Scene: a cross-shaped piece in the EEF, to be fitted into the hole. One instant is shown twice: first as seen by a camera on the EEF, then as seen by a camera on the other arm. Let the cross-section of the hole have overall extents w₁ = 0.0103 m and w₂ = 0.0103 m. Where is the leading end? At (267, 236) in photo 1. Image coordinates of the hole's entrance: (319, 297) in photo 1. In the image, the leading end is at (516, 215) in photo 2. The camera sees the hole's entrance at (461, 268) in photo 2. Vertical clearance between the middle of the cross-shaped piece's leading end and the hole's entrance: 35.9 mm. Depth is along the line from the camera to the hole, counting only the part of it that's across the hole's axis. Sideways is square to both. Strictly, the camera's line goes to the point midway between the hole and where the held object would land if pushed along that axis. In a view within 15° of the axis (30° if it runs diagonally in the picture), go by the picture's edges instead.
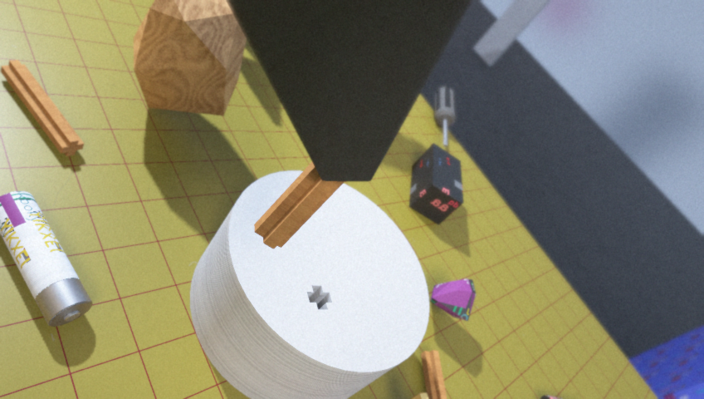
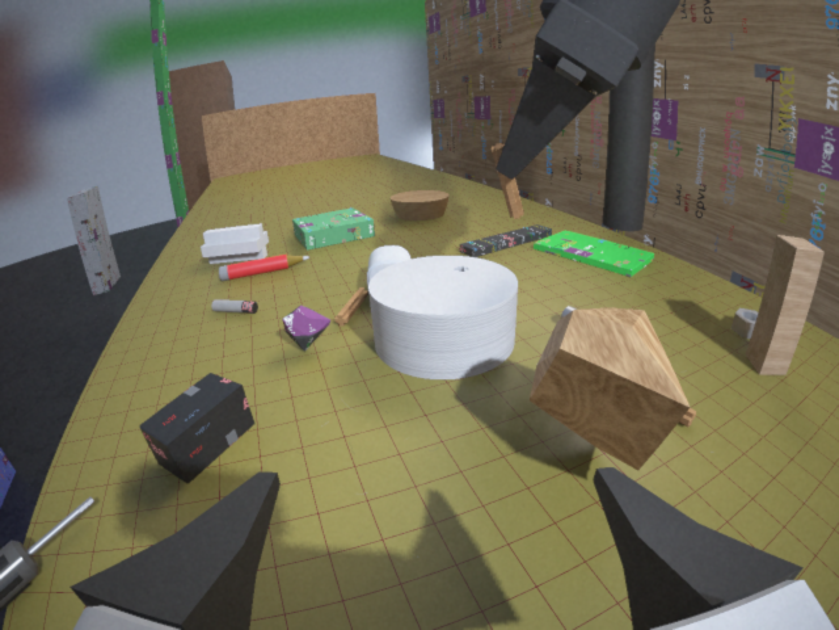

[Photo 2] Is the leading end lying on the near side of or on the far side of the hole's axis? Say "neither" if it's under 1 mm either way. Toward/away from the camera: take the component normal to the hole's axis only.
Far side
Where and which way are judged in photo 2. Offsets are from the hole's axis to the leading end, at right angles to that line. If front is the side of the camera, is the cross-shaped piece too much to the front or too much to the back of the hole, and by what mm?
Too much to the back, 9.3 mm.
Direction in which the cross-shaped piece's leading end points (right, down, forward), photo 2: [0.34, 0.72, 0.61]
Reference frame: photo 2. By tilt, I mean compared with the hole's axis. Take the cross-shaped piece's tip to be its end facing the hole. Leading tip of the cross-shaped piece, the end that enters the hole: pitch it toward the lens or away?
Toward the lens
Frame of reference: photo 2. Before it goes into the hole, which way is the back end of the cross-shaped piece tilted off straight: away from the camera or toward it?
The back end is tilted 16° toward the camera.
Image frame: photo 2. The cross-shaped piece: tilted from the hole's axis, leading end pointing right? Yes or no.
Yes
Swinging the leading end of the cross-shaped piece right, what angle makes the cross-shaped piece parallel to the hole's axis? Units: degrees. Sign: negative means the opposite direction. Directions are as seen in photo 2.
-14
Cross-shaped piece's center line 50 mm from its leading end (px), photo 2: (499, 148)
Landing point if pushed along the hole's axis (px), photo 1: (220, 298)
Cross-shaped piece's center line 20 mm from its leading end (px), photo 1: (313, 187)
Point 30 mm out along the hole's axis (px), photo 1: (362, 254)
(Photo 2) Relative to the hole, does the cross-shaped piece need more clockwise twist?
No.
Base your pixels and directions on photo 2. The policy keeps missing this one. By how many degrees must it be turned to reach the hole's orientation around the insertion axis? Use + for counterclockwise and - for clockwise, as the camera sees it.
18°
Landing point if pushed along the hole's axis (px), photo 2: (515, 265)
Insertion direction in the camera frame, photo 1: [-0.53, 0.61, 0.59]
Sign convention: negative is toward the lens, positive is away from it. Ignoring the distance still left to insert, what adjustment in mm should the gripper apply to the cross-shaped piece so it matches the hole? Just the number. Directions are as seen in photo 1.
29.3
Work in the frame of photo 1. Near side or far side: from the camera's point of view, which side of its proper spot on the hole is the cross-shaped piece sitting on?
Near side
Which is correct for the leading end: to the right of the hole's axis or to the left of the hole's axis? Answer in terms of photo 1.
Left
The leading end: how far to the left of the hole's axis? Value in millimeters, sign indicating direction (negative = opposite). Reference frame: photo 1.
25.9
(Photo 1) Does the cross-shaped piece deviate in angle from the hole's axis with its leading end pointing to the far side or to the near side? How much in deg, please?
Near side, 21°
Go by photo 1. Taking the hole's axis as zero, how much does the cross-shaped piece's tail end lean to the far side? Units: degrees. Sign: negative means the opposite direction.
21
